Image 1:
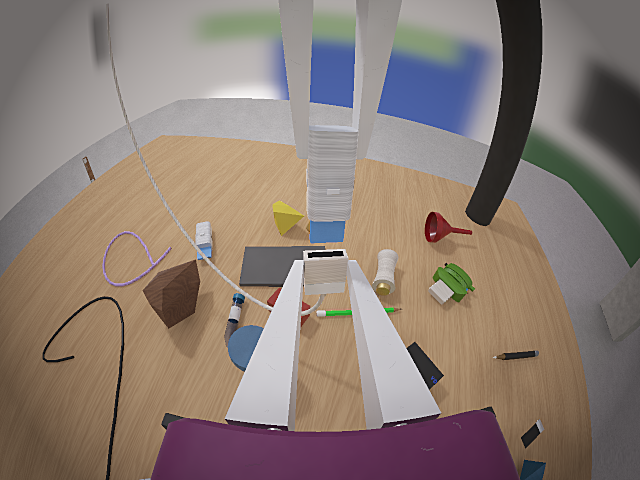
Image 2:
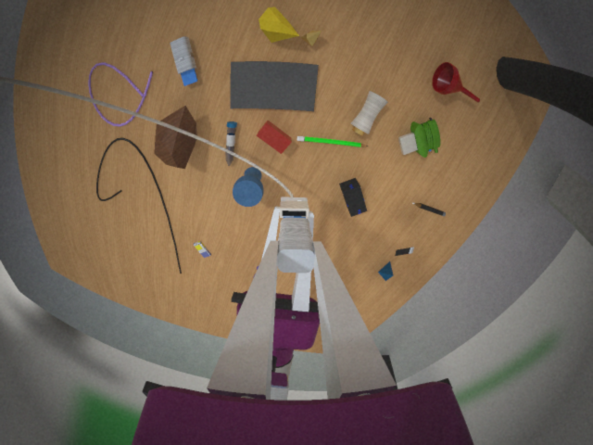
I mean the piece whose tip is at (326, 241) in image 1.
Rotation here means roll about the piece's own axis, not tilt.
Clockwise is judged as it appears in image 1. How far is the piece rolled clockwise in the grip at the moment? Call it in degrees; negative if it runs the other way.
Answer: 0
